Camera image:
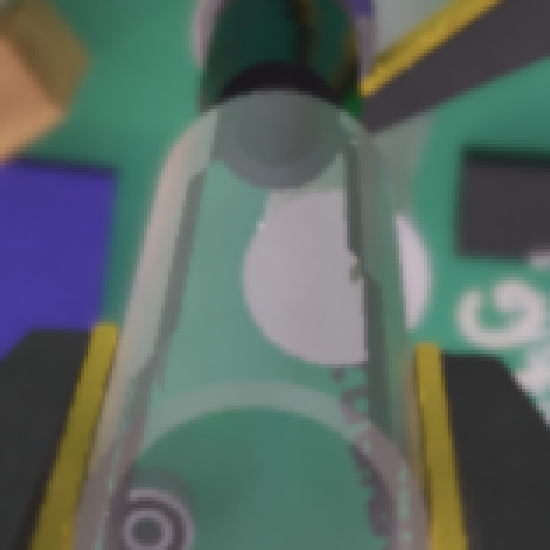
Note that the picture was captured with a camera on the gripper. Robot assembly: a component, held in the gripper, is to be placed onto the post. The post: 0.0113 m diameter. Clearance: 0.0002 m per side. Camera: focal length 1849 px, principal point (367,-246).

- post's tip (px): (278,125)
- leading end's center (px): (276,205)
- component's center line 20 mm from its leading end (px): (265,360)
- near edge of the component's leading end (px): (284,90)
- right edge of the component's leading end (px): (394,212)
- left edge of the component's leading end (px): (157,197)
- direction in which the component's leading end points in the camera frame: [-0.02, -0.13, 0.99]
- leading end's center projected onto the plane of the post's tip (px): (281,133)
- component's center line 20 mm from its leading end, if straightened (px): (265,360)
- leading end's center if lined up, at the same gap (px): (272,196)

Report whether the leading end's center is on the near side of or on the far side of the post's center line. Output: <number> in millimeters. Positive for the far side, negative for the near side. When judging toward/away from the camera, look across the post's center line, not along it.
0.5

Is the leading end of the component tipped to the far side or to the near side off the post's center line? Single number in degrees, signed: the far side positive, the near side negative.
0

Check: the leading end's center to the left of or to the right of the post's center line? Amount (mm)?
right, 0.3 mm
